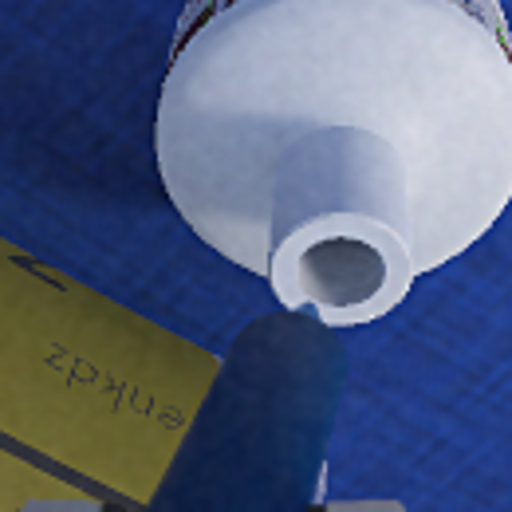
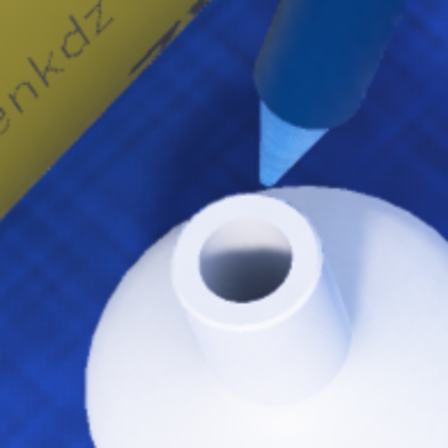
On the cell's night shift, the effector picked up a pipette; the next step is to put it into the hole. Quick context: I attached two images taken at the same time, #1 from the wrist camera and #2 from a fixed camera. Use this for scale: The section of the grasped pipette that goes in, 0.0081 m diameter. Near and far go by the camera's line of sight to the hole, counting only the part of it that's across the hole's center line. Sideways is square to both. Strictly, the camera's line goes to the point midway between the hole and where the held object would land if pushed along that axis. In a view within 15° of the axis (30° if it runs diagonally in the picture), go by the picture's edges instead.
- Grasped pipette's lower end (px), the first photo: (308, 309)
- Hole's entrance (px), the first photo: (340, 272)
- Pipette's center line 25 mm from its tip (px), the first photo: (279, 385)
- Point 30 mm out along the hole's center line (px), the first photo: (338, 454)
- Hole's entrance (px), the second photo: (245, 260)
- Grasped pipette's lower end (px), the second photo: (267, 178)
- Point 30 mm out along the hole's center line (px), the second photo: (185, 115)
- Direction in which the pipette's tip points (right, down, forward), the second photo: [-0.34, 0.41, 0.84]
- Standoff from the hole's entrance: 12.1 mm
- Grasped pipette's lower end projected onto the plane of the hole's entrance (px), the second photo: (289, 234)
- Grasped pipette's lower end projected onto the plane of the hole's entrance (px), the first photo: (310, 242)

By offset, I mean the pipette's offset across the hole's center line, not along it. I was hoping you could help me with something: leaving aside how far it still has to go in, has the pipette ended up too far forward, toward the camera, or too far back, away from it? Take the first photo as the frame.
forward

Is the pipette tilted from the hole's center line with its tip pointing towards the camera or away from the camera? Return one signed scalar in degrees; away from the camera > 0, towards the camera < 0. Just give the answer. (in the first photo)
20.3

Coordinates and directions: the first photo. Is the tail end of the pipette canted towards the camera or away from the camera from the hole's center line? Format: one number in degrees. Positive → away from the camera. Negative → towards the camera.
-20.3

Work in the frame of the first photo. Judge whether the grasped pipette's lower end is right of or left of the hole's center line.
Left

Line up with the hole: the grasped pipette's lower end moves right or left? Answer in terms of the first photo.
Right

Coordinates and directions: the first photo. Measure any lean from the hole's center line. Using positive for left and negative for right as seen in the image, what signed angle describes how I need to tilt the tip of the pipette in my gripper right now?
4.3°

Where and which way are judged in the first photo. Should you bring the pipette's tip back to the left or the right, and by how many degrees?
The left, 4.3°
